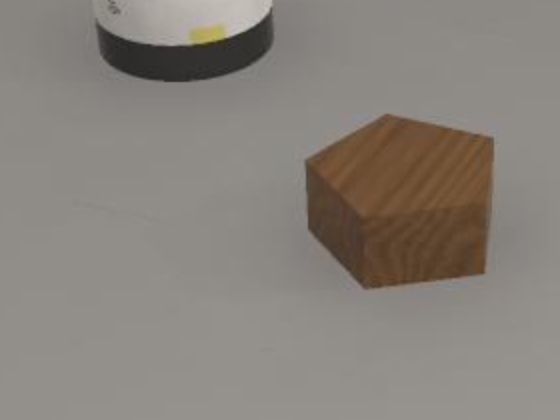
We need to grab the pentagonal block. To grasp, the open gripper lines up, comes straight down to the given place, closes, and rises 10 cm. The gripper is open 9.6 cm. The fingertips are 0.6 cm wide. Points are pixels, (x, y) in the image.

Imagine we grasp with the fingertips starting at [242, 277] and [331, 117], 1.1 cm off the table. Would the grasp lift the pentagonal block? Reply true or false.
false
